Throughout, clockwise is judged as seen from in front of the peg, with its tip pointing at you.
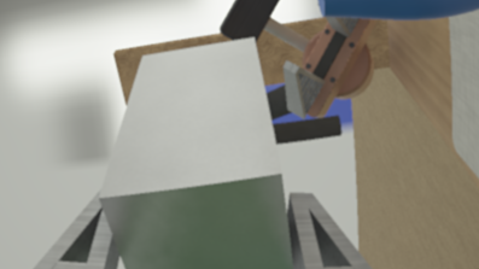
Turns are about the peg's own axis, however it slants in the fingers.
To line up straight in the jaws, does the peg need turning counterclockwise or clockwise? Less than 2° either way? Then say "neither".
counterclockwise

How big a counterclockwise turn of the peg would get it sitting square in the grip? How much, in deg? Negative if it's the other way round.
11
